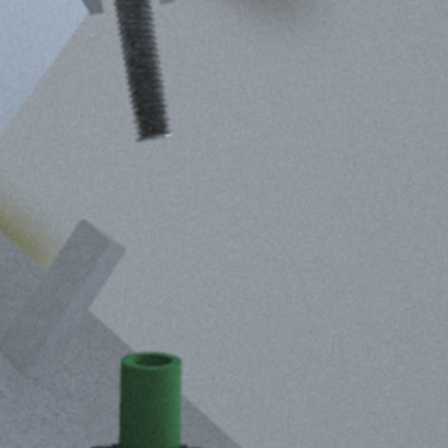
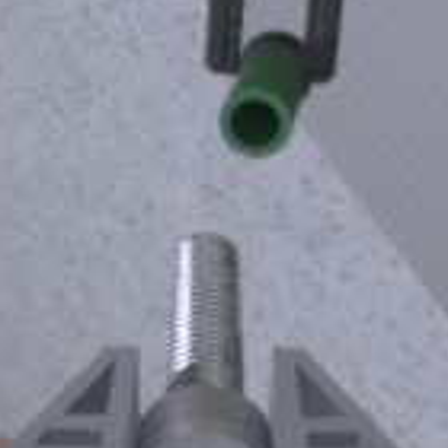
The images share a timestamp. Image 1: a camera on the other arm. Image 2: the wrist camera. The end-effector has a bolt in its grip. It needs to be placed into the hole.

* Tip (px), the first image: [154, 139]
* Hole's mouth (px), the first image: [151, 360]
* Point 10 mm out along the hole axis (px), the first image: [151, 316]
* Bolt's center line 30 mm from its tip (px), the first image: [135, 22]
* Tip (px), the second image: [206, 258]
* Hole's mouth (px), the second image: [255, 124]
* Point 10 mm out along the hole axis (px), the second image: [247, 143]
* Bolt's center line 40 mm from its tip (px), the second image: [204, 432]
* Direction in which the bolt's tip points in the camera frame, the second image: [0.00, -0.44, 0.90]
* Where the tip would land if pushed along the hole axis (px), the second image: [254, 131]
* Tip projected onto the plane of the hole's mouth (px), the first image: [150, 358]
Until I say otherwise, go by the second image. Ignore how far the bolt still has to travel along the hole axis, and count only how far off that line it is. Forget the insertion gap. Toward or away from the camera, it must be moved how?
Toward the camera
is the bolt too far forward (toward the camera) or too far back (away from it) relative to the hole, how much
too far back, 1 mm
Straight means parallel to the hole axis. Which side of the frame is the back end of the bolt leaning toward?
Right
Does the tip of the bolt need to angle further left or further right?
Further right
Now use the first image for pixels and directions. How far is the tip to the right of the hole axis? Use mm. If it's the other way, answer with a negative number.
0
